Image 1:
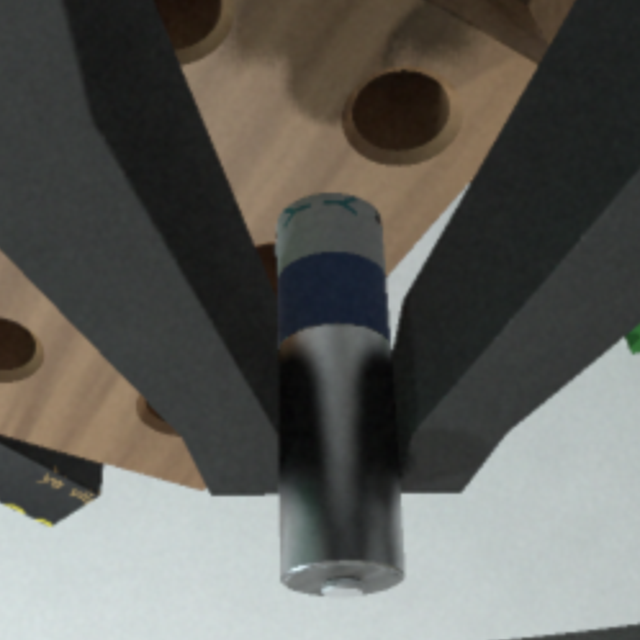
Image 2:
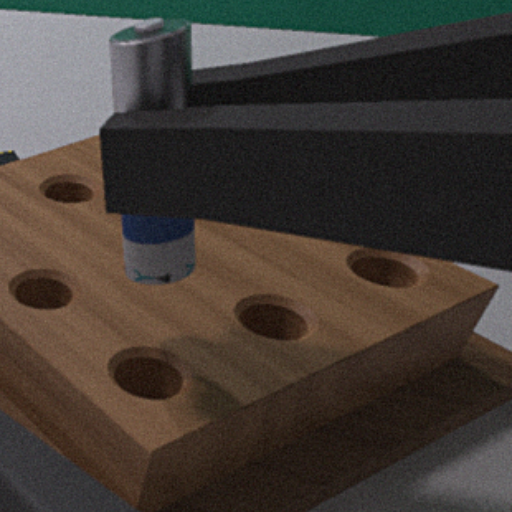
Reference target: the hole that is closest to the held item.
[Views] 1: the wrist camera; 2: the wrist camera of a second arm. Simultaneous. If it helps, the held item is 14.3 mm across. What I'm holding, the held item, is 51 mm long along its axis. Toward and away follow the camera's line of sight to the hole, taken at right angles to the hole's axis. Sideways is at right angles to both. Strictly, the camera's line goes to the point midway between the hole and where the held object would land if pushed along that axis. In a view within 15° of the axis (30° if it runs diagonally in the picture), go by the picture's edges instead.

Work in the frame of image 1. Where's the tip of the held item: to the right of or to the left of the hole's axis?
left

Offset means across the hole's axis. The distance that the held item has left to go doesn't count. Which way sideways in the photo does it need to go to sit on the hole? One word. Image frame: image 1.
right

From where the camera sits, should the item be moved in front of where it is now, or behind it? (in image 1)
in front

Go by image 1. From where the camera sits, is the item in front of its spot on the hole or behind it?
behind

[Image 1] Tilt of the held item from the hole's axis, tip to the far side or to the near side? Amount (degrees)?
near side, 13°

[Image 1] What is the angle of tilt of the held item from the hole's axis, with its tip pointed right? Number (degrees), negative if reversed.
+4

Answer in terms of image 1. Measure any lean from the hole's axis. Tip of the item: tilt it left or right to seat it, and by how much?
Left by 4°

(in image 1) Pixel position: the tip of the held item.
(329, 222)

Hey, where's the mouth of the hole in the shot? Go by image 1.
(402, 117)

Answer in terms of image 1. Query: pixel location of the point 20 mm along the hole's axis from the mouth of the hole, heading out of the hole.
(422, 201)

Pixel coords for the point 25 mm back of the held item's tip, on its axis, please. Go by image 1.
(336, 385)

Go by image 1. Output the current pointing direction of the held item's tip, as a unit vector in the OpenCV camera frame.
[-0.01, -0.92, 0.39]

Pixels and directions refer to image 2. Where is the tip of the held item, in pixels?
(159, 270)

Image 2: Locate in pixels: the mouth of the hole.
(149, 372)

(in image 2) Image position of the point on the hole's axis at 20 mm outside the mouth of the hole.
(167, 299)

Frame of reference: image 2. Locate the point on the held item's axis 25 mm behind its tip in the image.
(155, 160)

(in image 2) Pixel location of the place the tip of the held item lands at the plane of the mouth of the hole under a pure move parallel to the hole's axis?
(145, 335)

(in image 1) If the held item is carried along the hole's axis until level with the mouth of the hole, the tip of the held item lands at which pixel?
(320, 145)

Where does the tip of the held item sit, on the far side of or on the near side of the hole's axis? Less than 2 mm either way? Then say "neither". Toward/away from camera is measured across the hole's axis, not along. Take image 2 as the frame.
far side

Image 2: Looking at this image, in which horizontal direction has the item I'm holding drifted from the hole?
To the left.
